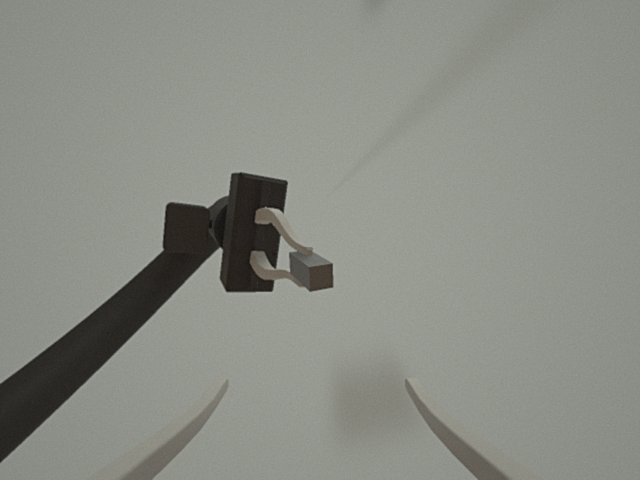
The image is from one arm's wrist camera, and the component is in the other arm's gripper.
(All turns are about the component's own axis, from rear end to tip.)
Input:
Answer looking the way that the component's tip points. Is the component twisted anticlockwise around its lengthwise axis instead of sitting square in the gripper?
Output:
No
